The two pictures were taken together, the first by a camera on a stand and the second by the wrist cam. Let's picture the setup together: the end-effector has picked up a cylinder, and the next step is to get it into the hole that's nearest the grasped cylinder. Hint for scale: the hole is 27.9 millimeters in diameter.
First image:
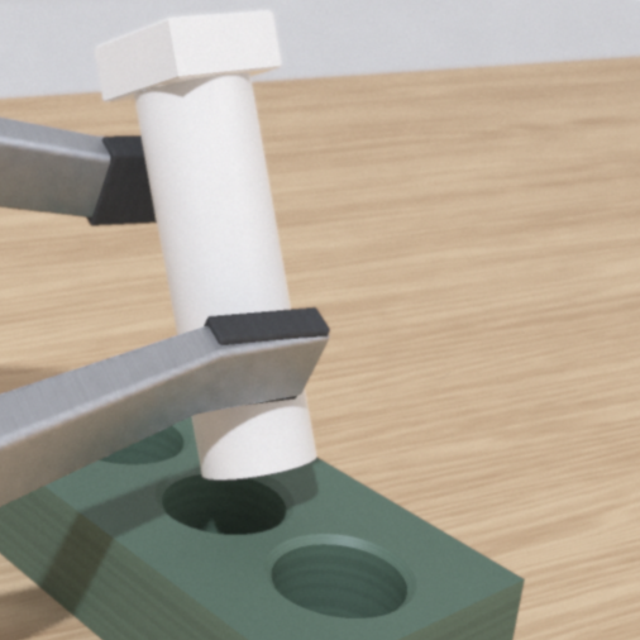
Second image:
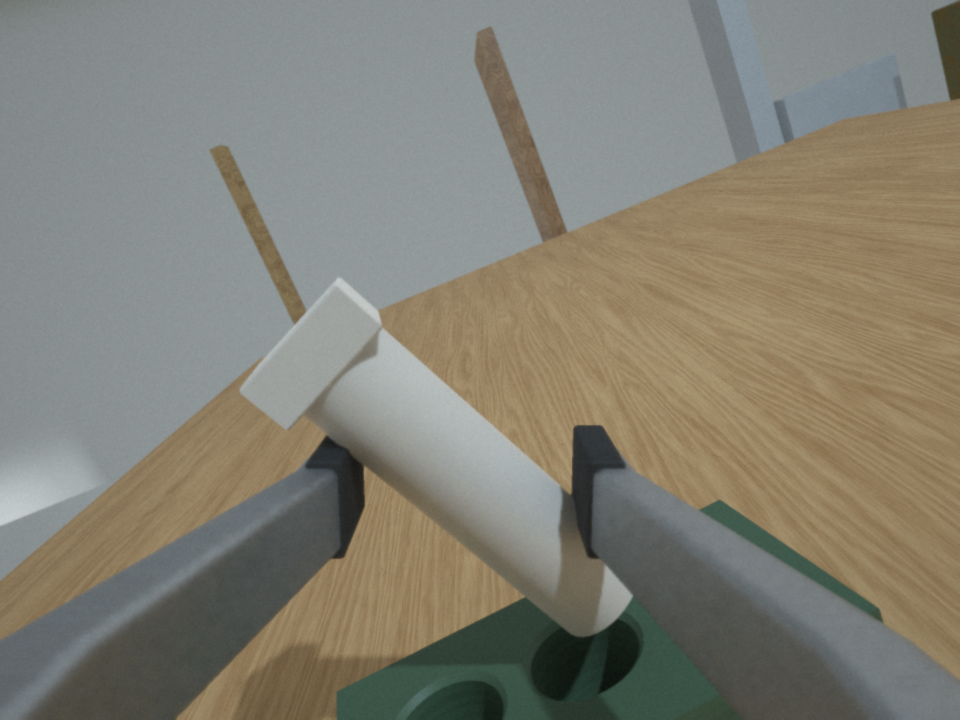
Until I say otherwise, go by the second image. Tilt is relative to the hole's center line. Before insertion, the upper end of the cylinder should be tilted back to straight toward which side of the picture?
Right
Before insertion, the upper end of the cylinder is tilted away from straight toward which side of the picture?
Left
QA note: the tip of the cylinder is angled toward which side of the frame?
Right
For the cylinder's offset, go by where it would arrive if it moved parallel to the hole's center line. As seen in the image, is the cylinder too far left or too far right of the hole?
Too far right
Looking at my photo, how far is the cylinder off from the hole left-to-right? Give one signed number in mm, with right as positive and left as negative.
+9.8 mm
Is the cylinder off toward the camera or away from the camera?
away from the camera
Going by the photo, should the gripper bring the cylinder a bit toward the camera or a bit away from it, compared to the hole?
A bit toward the camera, 1.0 mm.
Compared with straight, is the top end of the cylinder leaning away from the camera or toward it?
Toward
